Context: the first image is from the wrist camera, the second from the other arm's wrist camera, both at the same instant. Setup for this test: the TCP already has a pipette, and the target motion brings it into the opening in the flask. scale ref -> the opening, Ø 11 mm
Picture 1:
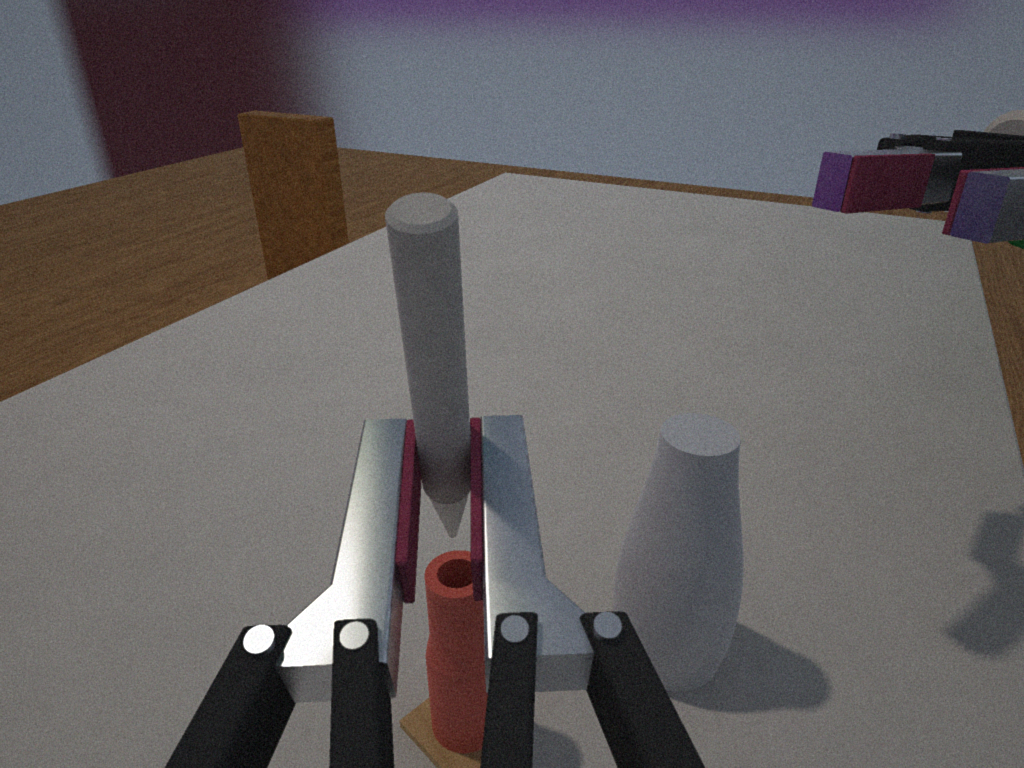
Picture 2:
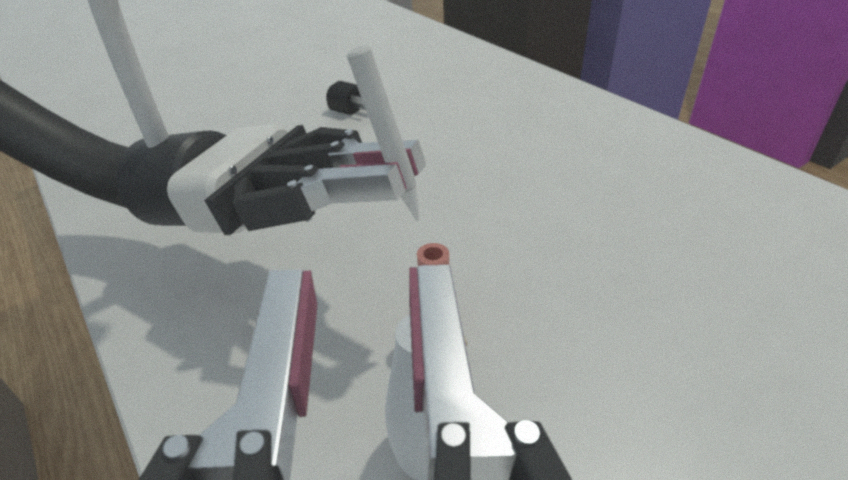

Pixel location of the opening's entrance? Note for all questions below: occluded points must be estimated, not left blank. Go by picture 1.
(457, 573)

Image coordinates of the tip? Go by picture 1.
(452, 534)

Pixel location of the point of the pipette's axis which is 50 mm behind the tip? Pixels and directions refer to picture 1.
(439, 392)

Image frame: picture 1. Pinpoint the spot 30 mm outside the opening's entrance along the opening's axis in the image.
(452, 484)

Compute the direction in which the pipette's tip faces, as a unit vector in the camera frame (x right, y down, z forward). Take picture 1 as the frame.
[-0.01, 0.71, 0.71]

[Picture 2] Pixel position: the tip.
(417, 219)

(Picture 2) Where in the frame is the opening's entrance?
(433, 253)

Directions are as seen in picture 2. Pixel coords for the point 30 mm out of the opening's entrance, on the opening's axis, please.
(431, 209)

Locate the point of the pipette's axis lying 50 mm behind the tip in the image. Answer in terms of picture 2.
(387, 133)

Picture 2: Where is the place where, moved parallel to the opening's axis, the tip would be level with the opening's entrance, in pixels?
(419, 249)

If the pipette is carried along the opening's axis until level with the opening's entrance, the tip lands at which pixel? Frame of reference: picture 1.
(456, 595)

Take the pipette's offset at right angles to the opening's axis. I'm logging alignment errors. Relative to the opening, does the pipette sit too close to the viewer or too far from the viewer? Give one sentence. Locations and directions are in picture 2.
It sits too far from the viewer.

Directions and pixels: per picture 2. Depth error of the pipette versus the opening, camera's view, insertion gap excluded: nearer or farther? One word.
farther

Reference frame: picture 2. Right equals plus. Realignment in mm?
7 mm

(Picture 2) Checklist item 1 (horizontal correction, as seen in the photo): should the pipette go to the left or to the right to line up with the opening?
Right

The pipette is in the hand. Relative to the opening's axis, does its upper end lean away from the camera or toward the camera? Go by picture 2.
away

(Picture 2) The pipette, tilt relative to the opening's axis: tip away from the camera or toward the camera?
toward

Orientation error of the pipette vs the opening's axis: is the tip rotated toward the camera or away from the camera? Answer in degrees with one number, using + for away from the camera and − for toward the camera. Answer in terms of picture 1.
16

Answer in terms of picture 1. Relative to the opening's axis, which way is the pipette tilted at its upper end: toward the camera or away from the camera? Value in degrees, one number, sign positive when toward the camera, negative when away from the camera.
16
